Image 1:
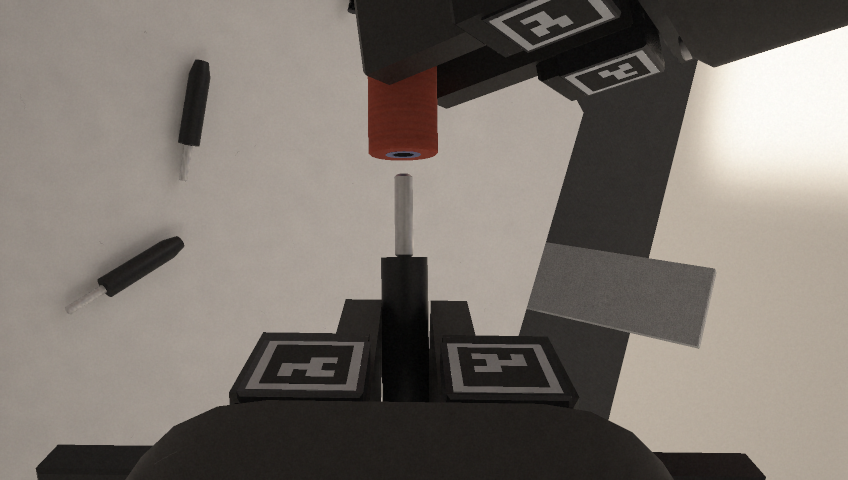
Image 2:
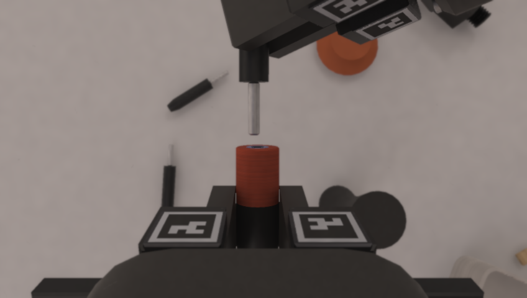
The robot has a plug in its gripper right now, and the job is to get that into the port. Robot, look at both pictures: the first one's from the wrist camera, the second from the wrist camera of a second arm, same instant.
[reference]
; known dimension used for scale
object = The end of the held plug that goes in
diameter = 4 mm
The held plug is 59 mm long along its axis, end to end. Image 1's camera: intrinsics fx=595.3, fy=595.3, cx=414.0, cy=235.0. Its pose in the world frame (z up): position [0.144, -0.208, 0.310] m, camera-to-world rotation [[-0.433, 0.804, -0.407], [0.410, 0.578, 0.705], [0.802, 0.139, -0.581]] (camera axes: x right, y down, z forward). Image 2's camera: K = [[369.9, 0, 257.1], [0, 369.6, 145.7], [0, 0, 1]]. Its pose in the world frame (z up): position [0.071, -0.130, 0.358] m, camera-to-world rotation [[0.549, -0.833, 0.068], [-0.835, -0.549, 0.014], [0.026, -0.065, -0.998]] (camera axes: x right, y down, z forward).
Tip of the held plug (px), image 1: [403, 174]
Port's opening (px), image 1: [403, 154]
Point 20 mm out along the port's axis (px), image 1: [404, 247]
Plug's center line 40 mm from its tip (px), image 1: [405, 360]
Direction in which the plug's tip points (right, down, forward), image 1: [-0.01, -1.00, 0.06]
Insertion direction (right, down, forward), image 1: [-0.01, -1.00, 0.05]
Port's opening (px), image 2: [257, 147]
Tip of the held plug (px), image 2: [254, 135]
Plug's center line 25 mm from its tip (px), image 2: [253, 60]
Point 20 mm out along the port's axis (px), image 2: [257, 87]
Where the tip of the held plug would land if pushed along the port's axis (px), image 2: [254, 146]
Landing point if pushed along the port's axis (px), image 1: [403, 156]

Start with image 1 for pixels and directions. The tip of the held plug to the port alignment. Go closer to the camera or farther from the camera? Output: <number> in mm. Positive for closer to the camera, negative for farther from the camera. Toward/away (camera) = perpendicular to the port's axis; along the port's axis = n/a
1.5

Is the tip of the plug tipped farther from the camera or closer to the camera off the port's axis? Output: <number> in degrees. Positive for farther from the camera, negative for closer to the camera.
0

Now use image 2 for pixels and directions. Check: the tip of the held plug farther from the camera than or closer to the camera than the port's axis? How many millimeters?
Farther, 0.9 mm

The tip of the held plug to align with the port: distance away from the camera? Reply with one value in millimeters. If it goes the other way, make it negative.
-0.9

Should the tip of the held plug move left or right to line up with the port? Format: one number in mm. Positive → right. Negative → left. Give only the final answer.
1.2

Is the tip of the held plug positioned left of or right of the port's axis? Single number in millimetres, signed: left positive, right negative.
1.2
